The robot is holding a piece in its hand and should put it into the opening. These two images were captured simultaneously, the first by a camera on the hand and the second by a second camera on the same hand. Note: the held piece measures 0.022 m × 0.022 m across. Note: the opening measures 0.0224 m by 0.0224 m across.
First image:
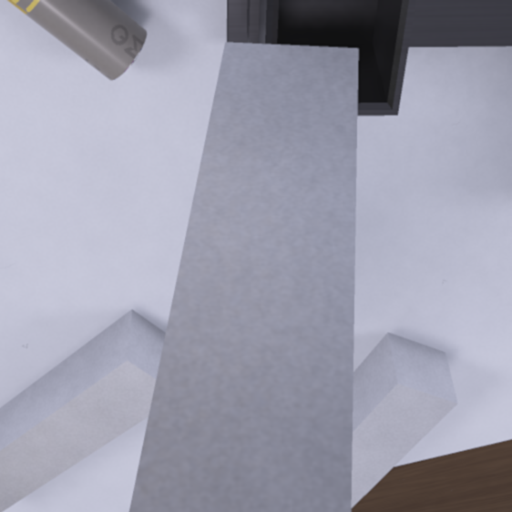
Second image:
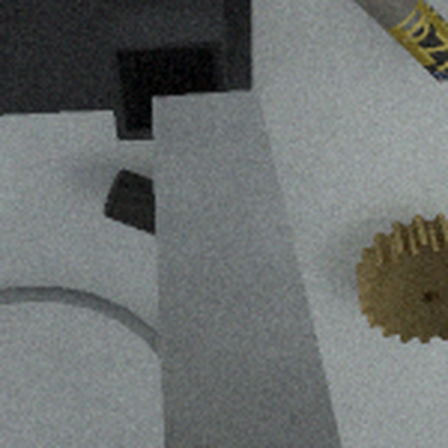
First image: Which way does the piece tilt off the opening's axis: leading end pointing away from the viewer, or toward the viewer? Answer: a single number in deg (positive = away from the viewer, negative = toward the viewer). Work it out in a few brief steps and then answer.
Leading end at (287, 103)
50 mm back along its center line: (266, 304)
If it were straight, that would be at (308, 297)
The difference has a component of 2.6 px away from the viewer
At about 5.32 px/mm, that's 2.6 / 5.32 = 0.5 mm
Its back end leans asin(0.5 / 50) = 1° that way, so its leading end points toward the viewer
Answer: -1
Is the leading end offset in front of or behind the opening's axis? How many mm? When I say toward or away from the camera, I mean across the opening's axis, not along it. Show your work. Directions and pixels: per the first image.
The first image: leading end at (287, 103), opening at (336, 53)
The second image: leading end at (206, 137), opening at (167, 93)
Let g be the gap along the axis, d the offset away from the first image's camera, and s the offset to the right in the first image
s ≈ -9.9 mm
In the first image it looks 6.2 mm out along the axis: 0.48 g + 0.87 d + 0.05 s = 6.2
In the second image it looks 8.2 mm out along the axis: 0.52 g - 0.78 d + 0.35 s = 8.2
Solving: g = 18.6 mm, d = -2.6 mm
Answer: 2.6 mm in front
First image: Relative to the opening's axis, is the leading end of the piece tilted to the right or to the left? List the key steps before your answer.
Leading end at (287, 103)
50 mm back along its center line: (266, 304)
If it were straight, that would be at (308, 297)
The difference has a component of 43.1 px to the left
At about 7.3 px/mm, that's 43.1 / 7.3 = 5.9 mm
Its back end leans asin(5.9 / 50) = 7° that way, so its leading end points to the right
Answer: Right
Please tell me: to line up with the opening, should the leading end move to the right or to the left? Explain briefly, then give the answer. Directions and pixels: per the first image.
Leading end at (287, 103), opening at (336, 53)
Gap along the axis ≈ 18.4 mm
Pushed straight in, it lands at (282, 51)
Its miss has a component of 53.1 px to the left
Scale that way ≈ 5.37 px/mm
Offset = 53.1 / 5.37 = 9.9 mm
Answer: Right
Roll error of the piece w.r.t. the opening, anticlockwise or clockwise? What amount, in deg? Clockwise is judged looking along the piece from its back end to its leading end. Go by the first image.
0°
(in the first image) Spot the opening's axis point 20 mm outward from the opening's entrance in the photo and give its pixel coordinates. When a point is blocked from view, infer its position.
(347, 110)
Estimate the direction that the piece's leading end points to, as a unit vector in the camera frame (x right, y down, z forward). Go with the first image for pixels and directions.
[0.12, -0.74, 0.66]
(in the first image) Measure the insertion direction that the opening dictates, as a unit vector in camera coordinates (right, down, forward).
[0.01, -0.72, 0.69]
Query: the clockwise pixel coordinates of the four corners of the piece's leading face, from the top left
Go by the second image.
(152, 97), (256, 90), (257, 174), (160, 182)
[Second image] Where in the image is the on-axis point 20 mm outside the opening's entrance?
(159, 140)
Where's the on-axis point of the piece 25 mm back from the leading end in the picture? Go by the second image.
(215, 205)
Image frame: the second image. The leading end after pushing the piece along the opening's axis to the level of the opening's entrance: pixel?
(210, 94)
